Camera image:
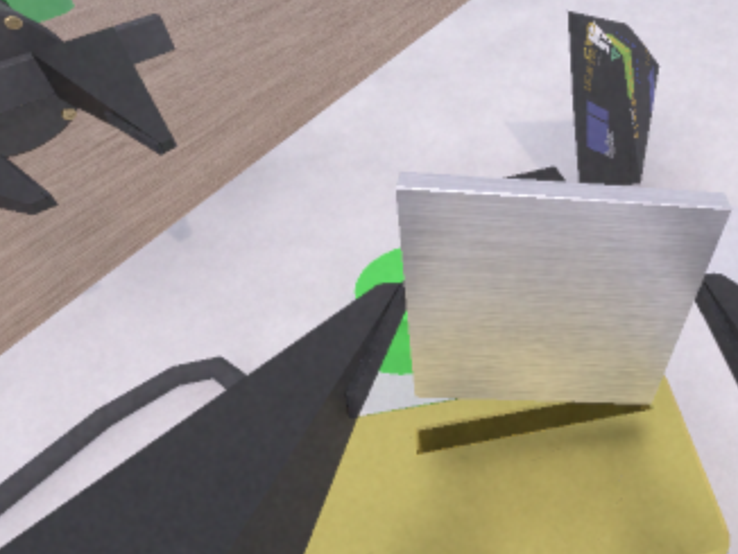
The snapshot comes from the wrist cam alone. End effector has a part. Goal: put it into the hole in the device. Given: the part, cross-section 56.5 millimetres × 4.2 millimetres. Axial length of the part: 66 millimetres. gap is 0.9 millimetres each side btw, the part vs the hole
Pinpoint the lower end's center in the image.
(535, 392)
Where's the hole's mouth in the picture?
(535, 418)
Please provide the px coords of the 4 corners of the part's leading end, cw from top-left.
(418, 380), (648, 388), (651, 404), (415, 397)
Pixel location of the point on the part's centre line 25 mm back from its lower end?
(545, 332)
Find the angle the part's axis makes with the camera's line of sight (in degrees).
29
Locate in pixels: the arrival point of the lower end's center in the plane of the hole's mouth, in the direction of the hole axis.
(536, 416)
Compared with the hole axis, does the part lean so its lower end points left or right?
left
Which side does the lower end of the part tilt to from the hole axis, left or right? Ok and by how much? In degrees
6° left
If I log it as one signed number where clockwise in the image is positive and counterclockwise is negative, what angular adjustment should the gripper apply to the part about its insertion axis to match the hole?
-9°
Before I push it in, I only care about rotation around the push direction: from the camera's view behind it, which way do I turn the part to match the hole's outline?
Counterclockwise
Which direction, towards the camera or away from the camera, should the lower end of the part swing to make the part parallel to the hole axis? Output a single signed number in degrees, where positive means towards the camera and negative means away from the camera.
6
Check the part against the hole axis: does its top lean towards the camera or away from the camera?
towards
